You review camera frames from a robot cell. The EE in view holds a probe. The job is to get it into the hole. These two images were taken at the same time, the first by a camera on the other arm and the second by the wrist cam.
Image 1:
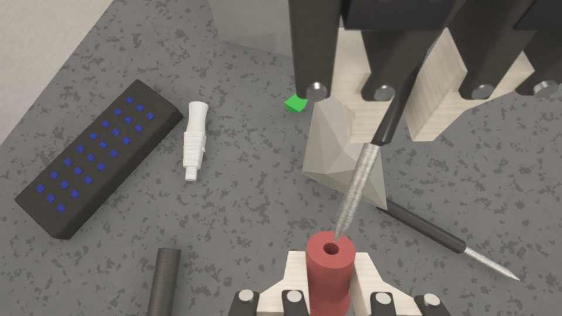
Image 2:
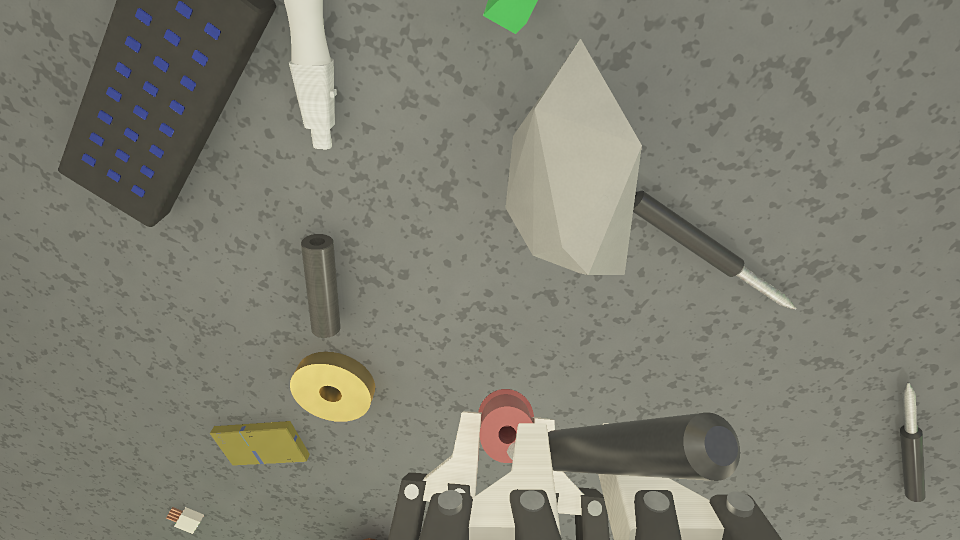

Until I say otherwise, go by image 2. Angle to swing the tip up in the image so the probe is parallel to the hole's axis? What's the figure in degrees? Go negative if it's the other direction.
14.0
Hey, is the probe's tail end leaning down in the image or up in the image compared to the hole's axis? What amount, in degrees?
Up, 14.0 degrees
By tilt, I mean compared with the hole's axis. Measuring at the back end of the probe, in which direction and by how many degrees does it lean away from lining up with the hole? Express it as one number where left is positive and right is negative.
-16.8°
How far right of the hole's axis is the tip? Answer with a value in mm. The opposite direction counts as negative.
0.0
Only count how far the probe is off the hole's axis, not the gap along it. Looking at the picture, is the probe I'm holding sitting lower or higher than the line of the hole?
lower
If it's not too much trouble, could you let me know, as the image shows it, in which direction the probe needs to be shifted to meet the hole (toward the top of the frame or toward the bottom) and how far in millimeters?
Toward the top of the frame, 3.5 mm
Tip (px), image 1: [335, 241]
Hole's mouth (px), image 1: [331, 248]
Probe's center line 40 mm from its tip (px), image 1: [378, 131]
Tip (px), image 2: [507, 451]
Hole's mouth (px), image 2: [507, 434]
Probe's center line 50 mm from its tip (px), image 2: [578, 449]
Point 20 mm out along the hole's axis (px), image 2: [509, 450]
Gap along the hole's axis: 7.3 mm
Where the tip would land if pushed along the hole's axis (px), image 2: [507, 445]
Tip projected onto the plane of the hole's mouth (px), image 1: [332, 256]
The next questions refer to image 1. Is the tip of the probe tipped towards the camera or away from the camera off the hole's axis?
Towards
